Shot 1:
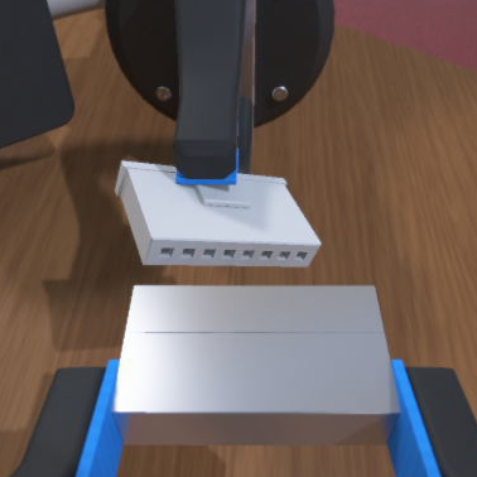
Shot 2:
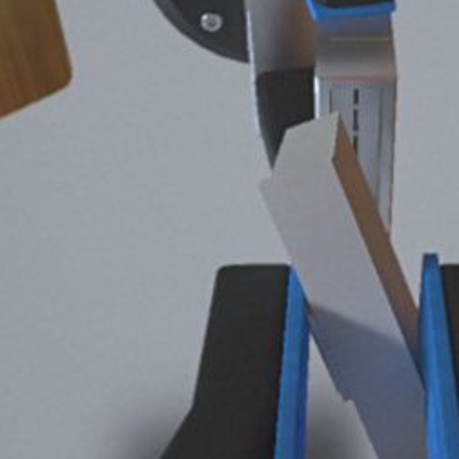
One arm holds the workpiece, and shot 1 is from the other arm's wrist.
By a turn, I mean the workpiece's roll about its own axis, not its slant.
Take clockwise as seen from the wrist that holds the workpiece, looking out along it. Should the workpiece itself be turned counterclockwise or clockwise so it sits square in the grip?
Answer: Clockwise
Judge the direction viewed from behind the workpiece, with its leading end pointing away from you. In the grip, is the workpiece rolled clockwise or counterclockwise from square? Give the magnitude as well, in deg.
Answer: Counterclockwise, 20.8 degrees
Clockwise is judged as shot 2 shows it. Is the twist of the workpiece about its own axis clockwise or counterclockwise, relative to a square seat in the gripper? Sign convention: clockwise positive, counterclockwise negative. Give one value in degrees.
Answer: -20.8
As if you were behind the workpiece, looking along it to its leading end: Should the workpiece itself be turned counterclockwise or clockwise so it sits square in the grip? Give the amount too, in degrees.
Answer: Clockwise, 20.8 degrees
